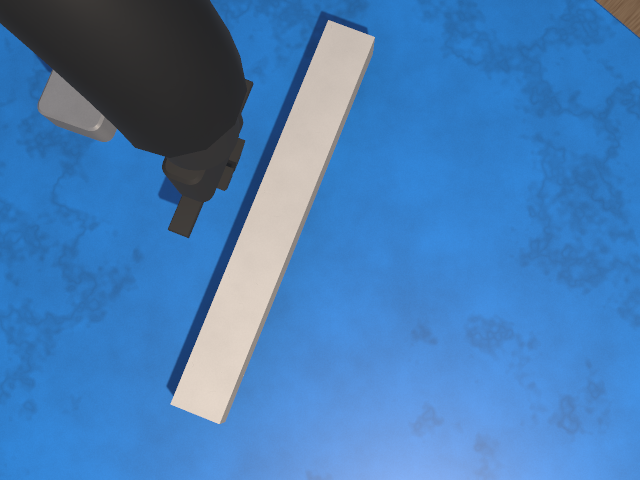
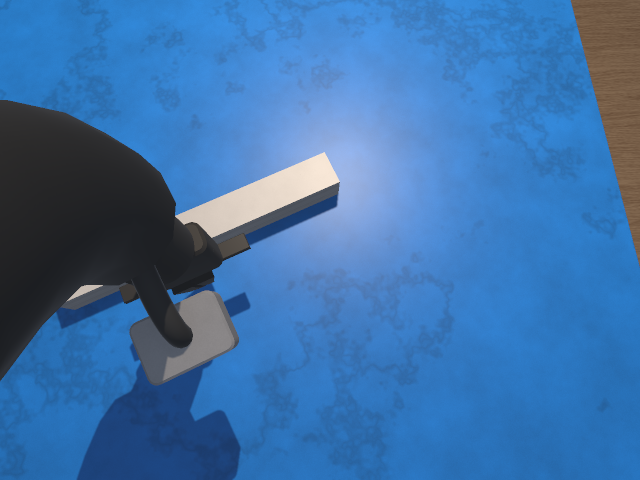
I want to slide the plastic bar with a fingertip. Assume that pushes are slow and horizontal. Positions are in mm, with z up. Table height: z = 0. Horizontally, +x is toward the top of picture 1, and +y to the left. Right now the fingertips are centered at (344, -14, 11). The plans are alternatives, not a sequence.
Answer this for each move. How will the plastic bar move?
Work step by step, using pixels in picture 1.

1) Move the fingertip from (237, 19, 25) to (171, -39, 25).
Center of mass: (277, 219)
Path: (168, 331) to (254, 433)
Looking along the push, its line passes 104 mm right of the center of mass.
Pushing on the right turns it counterclockwise.
Answer: It slides, and turns counterclockwise by about 20° (seen from above).

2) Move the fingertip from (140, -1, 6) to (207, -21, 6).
Center of mass: (277, 219)
Path: (199, 479) to (230, 377)
The line of the push goes through the center of mass.
That leaves almost no lever to turn it.
Answer: It slides along with almost no turn.

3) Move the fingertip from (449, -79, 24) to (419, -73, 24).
Center of mass: (277, 219)
Path: (316, 26) to (307, 67)
The line of the push goes through the center of mass.
That leaves almost no lever to turn it.
Answer: It slides along with almost no turn.

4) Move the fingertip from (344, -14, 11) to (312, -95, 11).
Center of mass: (277, 219)
Path: (223, 177) to (339, 222)
Looking along the push, its line passes 14 mm left of the center of mass.
Pushing on the left turns it clockwise.
Answer: It slides, and turns clockwise by about 25° (seen from above).

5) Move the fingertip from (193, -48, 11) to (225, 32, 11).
Center of mass: (277, 219)
Path: (270, 398) to (152, 350)
Looking along the push, its line passes 113 mm left of the center of mass.
Pushing on the left turns it clockwise.
Answer: It slides, and turns clockwise by about 25° (seen from above).
